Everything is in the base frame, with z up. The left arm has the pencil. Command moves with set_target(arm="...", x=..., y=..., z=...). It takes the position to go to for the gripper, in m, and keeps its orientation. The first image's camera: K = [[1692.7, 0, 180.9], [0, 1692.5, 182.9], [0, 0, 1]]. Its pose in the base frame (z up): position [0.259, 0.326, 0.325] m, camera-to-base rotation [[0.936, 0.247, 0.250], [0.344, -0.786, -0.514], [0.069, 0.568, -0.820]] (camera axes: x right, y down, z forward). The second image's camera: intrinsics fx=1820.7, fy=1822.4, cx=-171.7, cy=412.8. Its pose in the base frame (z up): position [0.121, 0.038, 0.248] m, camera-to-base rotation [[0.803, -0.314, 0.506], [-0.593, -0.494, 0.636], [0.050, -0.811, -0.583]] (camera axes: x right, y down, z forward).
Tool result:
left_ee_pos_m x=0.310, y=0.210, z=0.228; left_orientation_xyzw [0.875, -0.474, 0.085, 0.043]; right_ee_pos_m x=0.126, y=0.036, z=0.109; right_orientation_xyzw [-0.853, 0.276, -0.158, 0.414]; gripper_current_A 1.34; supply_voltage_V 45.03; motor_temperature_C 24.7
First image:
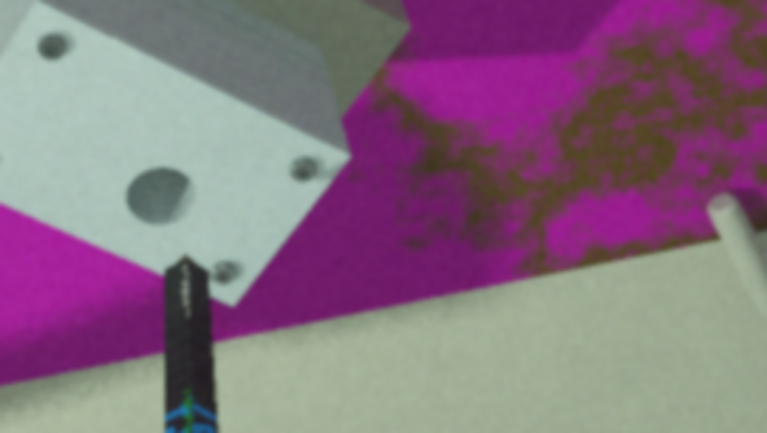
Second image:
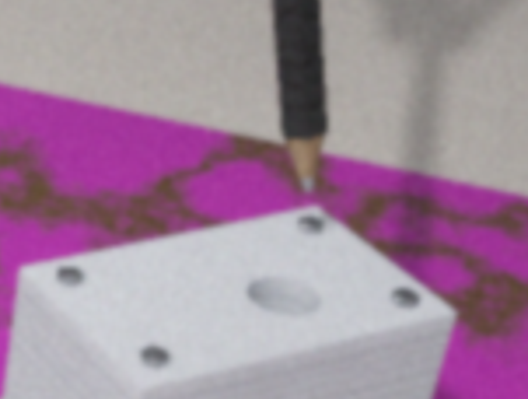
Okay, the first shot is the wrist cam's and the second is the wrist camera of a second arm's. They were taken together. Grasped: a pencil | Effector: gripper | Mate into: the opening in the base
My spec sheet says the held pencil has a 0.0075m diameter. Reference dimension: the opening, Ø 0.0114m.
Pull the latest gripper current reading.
1.34 A

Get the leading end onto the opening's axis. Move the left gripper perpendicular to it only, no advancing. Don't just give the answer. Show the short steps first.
Now at x=0.310, y=0.210, z=0.228
Move by x=-0.002, y=-0.002, z=0.000
x: 0.310 - 0.002 = 0.308
y: 0.210 - 0.002 = 0.208
z: 0.228 + 0.000 = 0.228
Answer: set_target(arm="left", x=0.308, y=0.208, z=0.228)
